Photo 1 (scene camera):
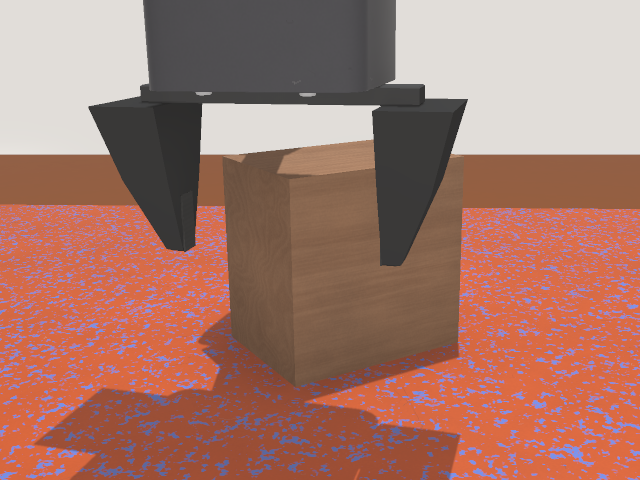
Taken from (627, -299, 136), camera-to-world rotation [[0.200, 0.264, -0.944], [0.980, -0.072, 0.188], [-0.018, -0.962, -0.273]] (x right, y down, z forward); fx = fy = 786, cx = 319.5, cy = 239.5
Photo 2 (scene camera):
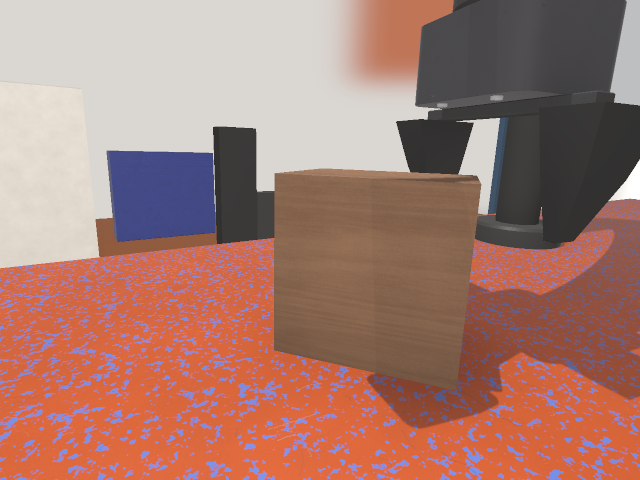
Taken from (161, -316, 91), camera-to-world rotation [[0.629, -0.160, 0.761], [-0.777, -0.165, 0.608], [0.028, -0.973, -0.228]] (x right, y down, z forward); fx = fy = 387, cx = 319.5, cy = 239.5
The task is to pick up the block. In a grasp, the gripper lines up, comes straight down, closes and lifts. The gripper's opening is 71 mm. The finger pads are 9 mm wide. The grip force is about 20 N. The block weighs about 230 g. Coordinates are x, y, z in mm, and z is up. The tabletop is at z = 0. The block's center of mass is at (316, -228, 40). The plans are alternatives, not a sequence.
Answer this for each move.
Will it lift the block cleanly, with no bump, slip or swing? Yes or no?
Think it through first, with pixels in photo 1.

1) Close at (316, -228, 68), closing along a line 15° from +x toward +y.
Open fingertips: (304, 173) and (385, 204)
Their height above the table: 68 mm
Way in: clear.
The fingers overlap it by 13 mm from their tips.
Width at the pads: 59 mm
Once gripped, the pads press on it head-on.
Weight: about 230 g
Center of mass: (342, 250), 1 mm horizontally from the middle of where it's gripped
The pads can hold that.
Answer: Yes

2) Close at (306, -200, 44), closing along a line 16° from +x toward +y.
Open fingertips: (357, 214) and (444, 251)
Their height above the table: 44 mm
Way in: clear.
The fingers overlap it by 37 mm from their tips.
Width at the pads: 59 mm
Once gripped, the pads press on it head-on.
Weight: about 230 g
Center of mass: (342, 250), 29 mm horizontally from the middle of where it's gripped
The pads can hold that.
Answer: Yes

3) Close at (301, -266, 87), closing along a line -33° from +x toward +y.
Open fingertips: (200, 153) and (277, 128)
Their height above the table: 87 mm
Way in: clear.
Between the pads: nothing. They close 6 mm short of it.
Answer: No
